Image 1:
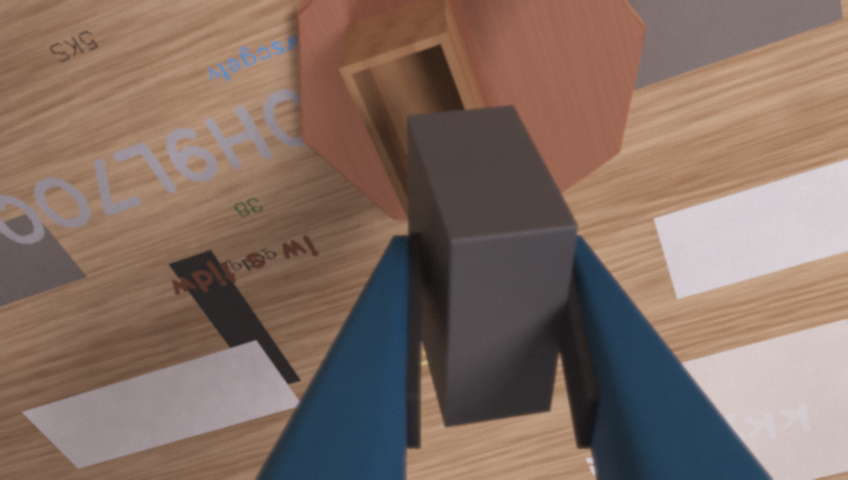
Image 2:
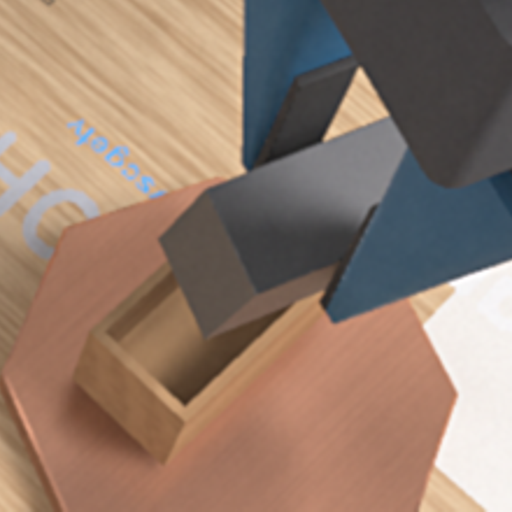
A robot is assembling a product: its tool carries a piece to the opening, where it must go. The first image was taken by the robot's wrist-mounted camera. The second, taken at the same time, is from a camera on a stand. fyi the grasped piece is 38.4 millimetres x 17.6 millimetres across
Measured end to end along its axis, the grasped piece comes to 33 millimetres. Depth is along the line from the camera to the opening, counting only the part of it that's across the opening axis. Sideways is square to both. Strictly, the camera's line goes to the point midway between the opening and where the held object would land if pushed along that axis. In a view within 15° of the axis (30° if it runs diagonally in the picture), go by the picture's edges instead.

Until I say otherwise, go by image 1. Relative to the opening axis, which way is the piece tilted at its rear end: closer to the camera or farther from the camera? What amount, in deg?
farther, 3°

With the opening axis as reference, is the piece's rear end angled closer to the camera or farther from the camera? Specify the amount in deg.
farther, 3°

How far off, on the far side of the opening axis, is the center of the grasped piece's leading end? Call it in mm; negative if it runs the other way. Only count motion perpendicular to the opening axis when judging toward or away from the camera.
-3

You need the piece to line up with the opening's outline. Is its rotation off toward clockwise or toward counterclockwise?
It's off toward clockwise.

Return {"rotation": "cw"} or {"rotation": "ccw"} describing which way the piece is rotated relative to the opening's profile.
{"rotation": "cw"}

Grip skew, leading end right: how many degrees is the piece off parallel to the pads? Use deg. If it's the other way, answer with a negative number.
-11

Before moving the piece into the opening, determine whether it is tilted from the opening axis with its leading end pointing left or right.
left
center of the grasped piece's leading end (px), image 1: (457, 204)
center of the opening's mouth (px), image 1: (429, 142)
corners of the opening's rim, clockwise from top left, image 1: (351, 73), (440, 43), (500, 204), (420, 228)
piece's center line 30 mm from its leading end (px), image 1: (501, 322)
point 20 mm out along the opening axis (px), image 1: (430, 197)
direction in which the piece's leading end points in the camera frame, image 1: [-0.19, -0.62, 0.76]
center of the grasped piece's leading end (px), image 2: (286, 246)
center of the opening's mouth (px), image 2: (222, 297)
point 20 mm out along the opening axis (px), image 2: (245, 248)
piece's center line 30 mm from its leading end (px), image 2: (338, 200)
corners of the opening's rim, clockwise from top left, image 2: (104, 331), (258, 190), (338, 263), (184, 407)
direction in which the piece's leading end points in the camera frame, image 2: [-0.08, 0.33, 0.94]
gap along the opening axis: 27 mm
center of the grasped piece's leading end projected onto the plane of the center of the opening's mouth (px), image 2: (253, 313)
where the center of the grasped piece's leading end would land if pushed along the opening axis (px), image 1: (452, 127)

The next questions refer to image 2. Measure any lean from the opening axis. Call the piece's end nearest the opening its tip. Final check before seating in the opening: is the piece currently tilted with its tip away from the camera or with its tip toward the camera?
It is tilted with its tip 9° away from the camera.

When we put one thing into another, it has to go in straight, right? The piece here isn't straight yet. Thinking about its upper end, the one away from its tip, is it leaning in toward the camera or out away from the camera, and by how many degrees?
In toward the camera, 9 degrees.
